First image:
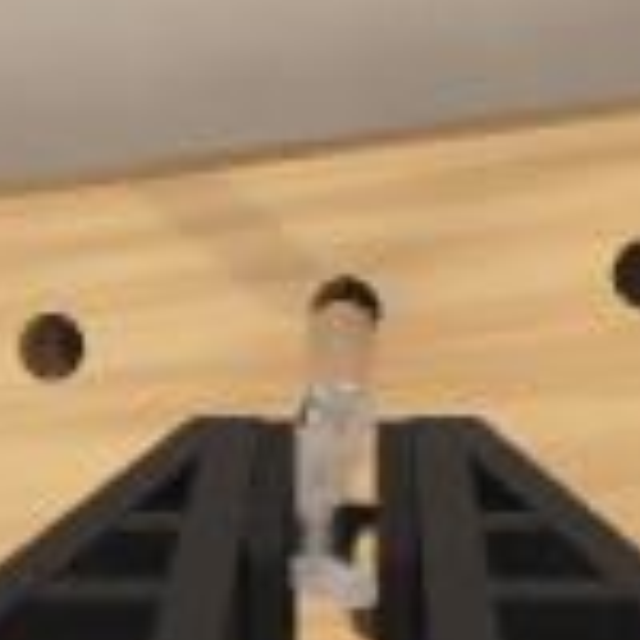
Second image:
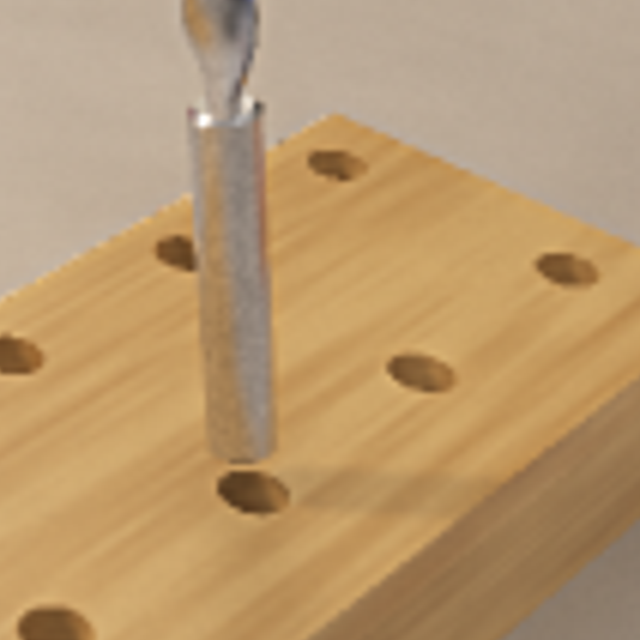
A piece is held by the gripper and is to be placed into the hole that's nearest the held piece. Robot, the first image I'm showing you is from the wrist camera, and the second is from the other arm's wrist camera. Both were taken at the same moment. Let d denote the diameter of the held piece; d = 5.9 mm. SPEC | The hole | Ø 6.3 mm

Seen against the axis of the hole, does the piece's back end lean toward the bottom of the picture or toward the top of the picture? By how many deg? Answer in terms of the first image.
Down, 10.1°
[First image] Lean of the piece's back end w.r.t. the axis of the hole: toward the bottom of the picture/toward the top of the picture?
Down
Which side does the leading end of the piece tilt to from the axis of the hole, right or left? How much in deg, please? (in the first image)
Left, 6.2°
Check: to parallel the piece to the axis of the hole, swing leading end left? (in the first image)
No
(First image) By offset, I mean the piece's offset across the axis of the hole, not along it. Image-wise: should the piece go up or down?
Up
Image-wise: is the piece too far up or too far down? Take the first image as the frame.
Too far down
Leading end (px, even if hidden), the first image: [342, 333]
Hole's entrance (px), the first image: [345, 311]
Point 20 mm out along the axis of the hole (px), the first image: [316, 316]
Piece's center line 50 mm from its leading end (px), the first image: [336, 483]
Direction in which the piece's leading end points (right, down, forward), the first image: [-0.03, -0.15, 0.99]
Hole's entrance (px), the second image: [253, 491]
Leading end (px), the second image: [243, 449]
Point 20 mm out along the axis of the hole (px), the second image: [294, 295]
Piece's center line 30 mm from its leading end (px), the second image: [225, 131]
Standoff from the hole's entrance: 3 mm
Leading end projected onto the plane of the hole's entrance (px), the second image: [236, 481]
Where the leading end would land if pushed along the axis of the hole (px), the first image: [346, 332]
